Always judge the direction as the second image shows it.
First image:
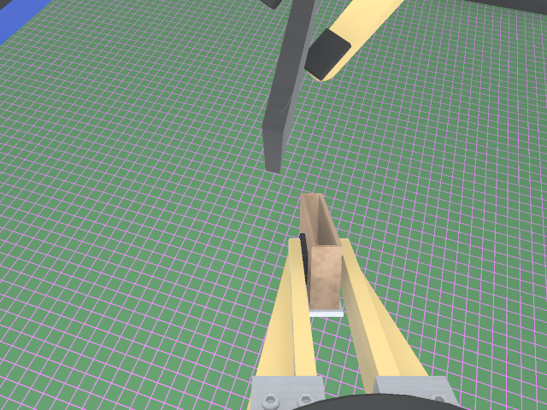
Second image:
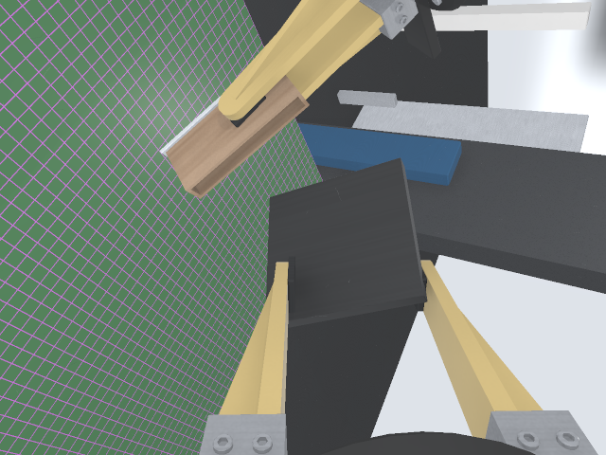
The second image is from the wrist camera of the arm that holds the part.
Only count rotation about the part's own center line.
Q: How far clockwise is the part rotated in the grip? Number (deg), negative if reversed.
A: -25
